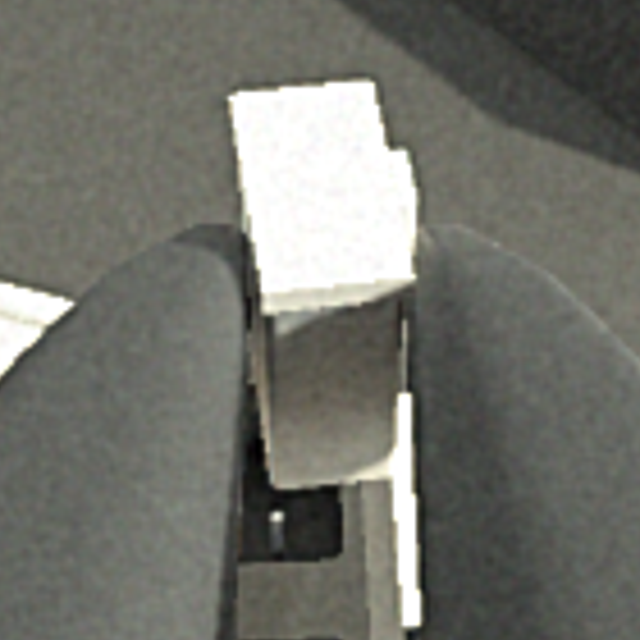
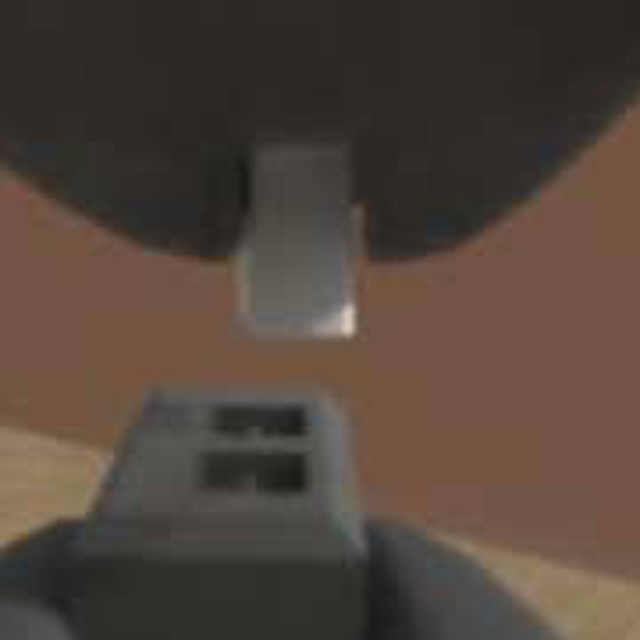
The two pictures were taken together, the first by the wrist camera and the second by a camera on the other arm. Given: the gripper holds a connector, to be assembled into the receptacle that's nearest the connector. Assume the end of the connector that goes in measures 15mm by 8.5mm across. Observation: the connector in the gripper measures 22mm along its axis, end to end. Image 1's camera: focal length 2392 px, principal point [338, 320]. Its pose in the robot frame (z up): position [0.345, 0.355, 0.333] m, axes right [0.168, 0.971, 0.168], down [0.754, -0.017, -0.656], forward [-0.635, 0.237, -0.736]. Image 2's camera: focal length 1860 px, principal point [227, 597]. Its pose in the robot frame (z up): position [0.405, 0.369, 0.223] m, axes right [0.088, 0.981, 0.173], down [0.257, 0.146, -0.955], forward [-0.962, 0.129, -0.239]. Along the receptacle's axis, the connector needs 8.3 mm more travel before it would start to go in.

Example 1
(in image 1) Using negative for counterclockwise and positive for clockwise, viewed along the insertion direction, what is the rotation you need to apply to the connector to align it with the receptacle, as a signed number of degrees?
+6°

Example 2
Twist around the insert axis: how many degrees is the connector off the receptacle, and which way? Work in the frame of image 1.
6°, counterclockwise

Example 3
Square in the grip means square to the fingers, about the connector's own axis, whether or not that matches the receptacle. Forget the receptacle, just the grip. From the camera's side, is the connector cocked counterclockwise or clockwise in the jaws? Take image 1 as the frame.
counterclockwise

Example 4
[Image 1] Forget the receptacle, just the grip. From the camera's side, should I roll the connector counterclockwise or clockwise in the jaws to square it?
clockwise

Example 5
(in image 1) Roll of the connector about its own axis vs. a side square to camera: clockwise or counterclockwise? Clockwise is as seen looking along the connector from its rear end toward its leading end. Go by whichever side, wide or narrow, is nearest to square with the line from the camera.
counterclockwise

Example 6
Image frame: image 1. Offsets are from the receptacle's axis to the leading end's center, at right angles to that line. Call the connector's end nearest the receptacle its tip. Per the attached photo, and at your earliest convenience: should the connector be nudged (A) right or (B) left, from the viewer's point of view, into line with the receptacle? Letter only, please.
B

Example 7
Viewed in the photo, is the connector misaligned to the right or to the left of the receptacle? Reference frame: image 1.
Right
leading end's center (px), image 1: [319, 397]
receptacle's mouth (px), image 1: [275, 470]
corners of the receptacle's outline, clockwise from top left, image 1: [209, 385], [334, 381], [344, 560], [211, 564]
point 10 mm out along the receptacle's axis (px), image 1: [272, 384]
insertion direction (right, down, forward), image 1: [0.00, 0.63, 0.77]
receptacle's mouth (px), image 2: [254, 420]
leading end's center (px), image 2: [292, 326]
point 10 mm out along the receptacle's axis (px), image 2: [255, 305]
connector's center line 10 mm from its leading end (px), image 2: [294, 208]
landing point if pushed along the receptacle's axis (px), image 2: [290, 420]
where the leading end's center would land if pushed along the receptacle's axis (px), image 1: [320, 468]
